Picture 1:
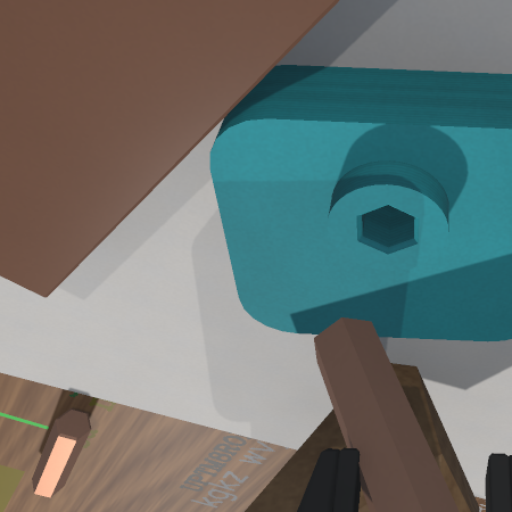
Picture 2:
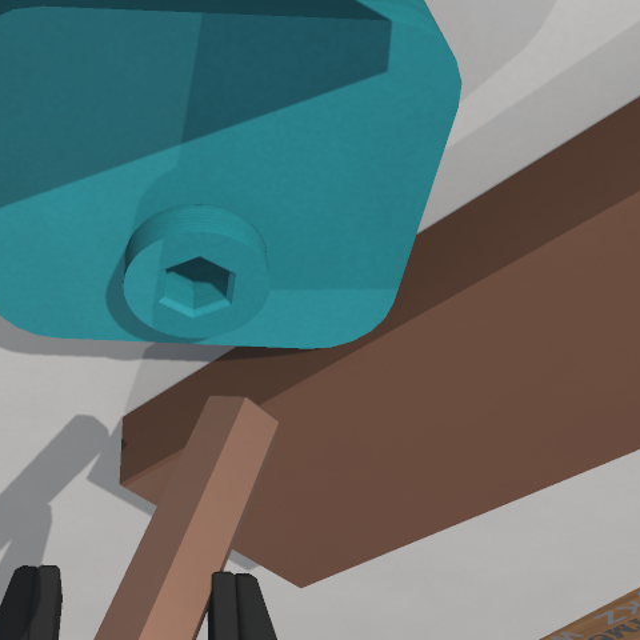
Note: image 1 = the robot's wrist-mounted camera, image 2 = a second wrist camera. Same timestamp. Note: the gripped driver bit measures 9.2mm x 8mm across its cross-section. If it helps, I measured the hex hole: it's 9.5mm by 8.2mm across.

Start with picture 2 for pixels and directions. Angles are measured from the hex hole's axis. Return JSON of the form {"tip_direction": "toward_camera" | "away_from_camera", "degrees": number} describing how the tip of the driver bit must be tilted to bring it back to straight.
{"tip_direction": "away_from_camera", "degrees": 4}
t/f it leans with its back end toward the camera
false
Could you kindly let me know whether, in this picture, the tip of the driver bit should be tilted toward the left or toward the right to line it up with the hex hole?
The tip should be tilted toward the left.
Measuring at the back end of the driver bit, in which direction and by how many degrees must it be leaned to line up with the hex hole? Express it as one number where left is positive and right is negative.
-24°
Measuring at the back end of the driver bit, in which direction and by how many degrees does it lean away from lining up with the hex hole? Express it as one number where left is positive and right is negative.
+24°
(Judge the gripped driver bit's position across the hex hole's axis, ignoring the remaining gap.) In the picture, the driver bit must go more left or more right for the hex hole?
More left
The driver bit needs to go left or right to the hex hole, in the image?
Left
